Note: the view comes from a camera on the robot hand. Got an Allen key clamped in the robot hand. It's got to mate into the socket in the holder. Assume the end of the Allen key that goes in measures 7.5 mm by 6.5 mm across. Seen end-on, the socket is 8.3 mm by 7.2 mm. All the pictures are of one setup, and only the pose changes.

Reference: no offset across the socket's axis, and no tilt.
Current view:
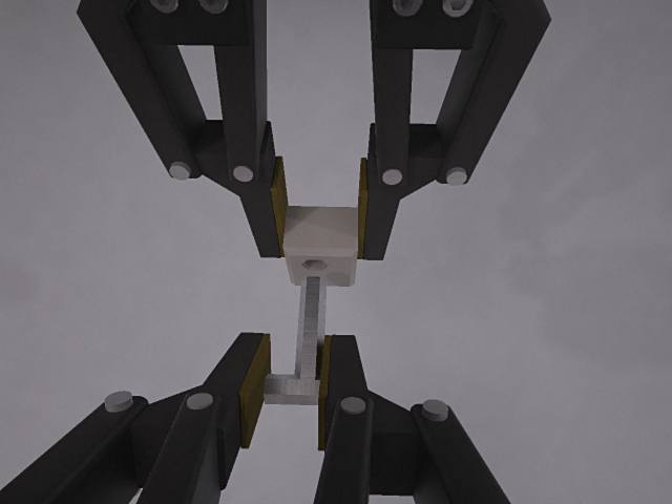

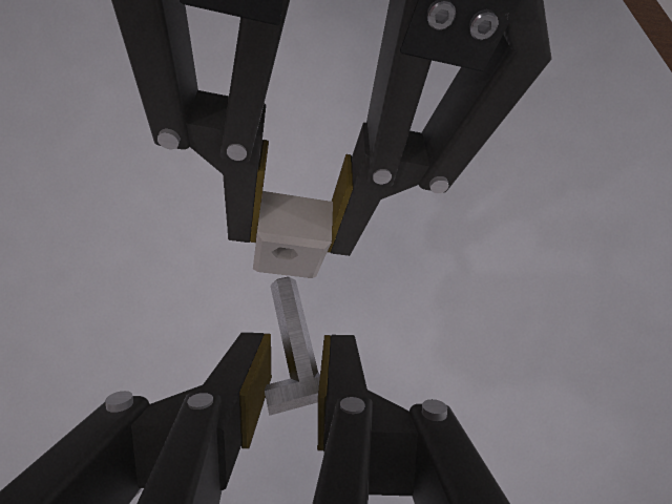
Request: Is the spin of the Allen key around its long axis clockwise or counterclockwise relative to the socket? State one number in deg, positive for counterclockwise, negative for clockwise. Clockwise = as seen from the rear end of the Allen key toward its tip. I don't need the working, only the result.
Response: 6
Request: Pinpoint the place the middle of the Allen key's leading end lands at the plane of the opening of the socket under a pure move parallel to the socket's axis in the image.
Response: (285, 253)
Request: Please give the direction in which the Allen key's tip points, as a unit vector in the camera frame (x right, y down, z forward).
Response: [-0.26, -0.88, 0.40]

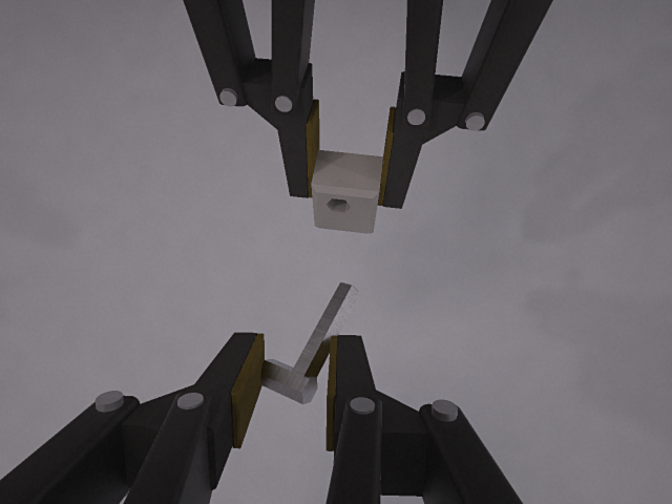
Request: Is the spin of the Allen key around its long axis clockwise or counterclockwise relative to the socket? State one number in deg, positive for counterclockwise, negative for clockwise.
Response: 18
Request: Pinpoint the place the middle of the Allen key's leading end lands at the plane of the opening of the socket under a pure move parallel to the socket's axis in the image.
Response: (360, 208)
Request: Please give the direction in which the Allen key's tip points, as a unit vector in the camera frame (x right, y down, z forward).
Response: [0.44, -0.77, 0.46]

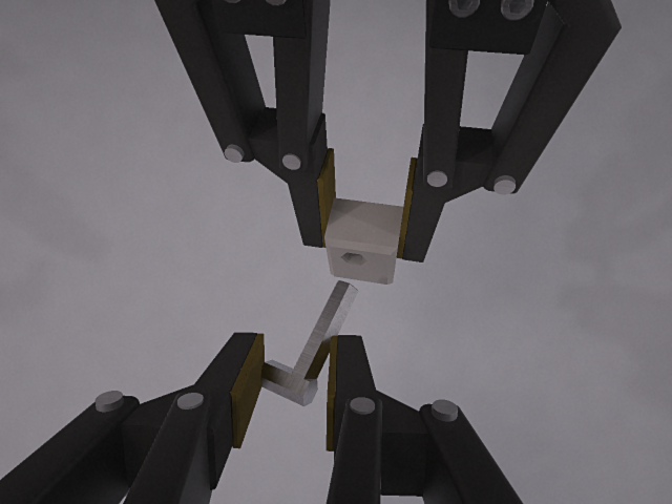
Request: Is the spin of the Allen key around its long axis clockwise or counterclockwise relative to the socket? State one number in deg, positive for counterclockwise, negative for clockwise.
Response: 14
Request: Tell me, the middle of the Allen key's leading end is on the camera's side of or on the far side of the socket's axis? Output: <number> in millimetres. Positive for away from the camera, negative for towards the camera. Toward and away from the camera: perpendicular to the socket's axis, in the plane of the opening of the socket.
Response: -1.4
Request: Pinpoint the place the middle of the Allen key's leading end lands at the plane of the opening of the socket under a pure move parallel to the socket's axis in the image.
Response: (353, 256)
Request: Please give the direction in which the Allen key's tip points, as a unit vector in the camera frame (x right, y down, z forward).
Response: [0.42, -0.81, 0.40]

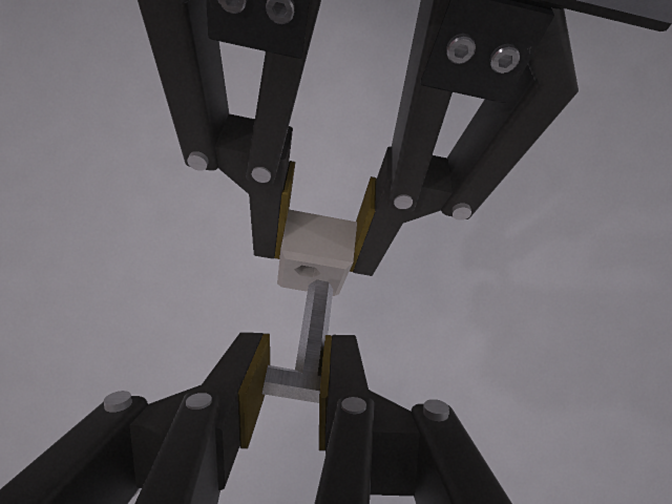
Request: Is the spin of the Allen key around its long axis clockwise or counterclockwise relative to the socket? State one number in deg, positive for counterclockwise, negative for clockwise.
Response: -1
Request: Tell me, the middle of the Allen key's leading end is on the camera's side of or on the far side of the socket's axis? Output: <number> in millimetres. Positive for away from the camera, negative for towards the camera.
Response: 0.1
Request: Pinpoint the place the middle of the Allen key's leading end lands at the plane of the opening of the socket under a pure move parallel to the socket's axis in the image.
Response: (322, 274)
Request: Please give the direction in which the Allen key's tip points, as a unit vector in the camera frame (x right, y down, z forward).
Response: [0.09, -0.78, 0.62]

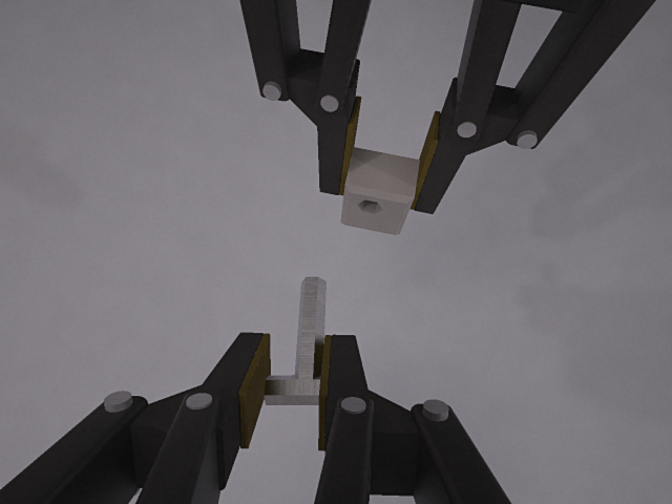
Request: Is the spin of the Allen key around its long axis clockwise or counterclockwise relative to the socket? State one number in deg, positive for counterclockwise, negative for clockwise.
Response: 12
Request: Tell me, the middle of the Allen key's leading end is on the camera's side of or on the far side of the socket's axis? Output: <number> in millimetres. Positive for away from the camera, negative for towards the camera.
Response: 1.1
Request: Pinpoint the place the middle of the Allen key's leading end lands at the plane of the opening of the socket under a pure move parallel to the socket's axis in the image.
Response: (333, 200)
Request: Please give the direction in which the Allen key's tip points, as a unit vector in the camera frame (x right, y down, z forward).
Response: [0.03, -0.88, 0.48]

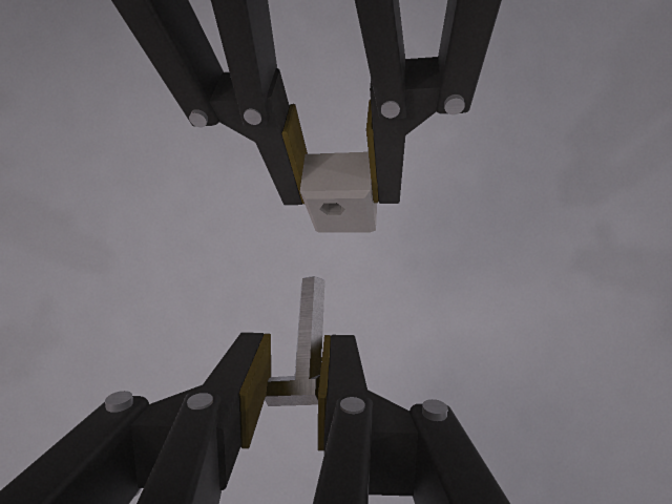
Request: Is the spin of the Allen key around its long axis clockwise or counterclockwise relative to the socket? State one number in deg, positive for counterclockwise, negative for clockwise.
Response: 12
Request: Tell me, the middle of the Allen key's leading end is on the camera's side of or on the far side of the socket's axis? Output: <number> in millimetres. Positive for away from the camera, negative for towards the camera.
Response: 1.9
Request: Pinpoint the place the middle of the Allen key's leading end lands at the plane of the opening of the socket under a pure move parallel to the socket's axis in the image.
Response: (320, 211)
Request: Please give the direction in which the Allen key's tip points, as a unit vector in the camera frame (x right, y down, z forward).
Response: [0.03, -0.88, 0.48]

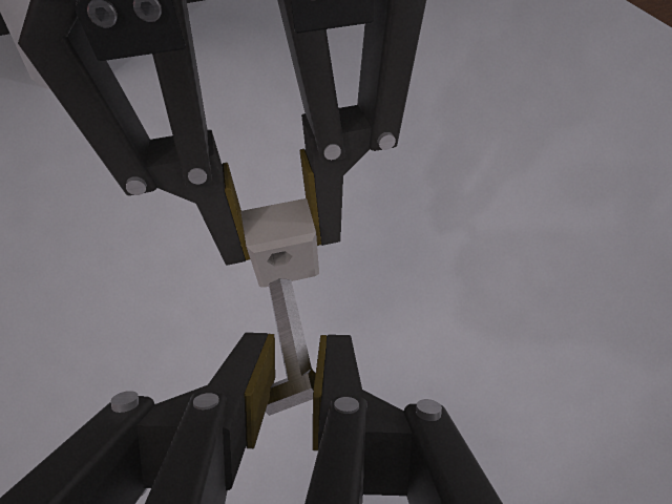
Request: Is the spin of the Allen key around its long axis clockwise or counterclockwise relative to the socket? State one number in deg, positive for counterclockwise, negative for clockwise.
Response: 23
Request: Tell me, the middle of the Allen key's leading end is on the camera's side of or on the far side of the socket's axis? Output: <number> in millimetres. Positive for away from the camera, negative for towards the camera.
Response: -3.3
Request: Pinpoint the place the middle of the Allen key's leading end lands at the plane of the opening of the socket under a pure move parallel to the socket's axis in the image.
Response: (273, 254)
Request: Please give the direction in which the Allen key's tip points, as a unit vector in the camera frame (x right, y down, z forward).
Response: [-0.25, -0.83, 0.50]
